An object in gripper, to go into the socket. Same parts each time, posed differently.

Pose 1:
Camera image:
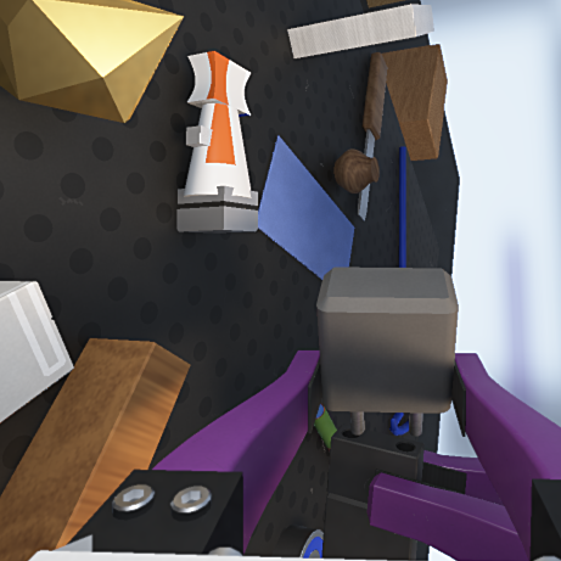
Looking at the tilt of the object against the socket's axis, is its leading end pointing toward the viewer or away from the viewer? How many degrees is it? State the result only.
24 degrees away
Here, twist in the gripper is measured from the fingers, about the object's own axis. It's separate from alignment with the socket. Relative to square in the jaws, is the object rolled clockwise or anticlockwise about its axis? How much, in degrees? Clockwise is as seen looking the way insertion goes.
0 degrees

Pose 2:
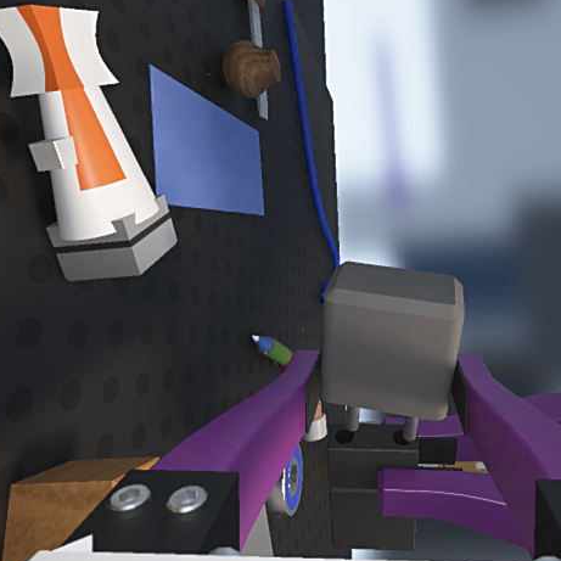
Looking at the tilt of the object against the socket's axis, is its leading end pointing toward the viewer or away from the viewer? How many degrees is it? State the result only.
0 degrees
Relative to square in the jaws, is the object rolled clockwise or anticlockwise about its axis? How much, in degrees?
6 degrees clockwise

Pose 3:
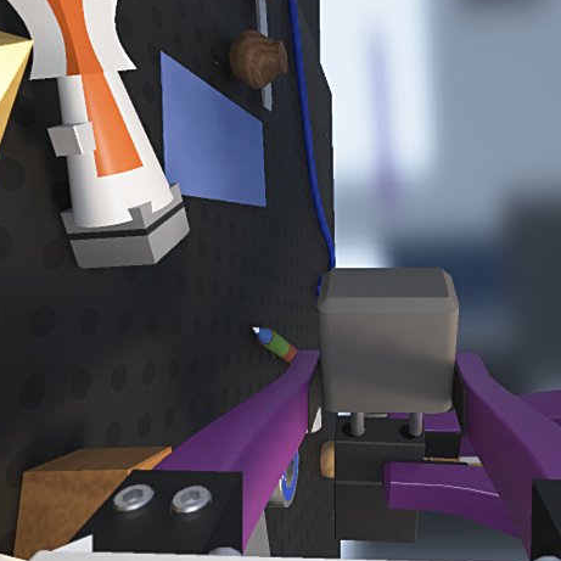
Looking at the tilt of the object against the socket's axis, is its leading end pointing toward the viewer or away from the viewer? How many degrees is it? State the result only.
0 degrees
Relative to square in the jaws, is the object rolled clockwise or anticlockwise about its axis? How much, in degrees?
1 degree anticlockwise

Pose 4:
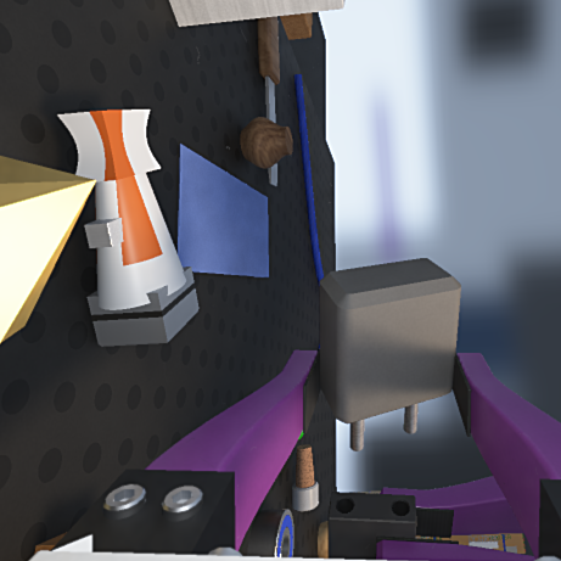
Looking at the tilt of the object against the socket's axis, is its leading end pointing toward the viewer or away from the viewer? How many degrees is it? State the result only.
0 degrees
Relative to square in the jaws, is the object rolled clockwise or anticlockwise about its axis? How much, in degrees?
26 degrees anticlockwise
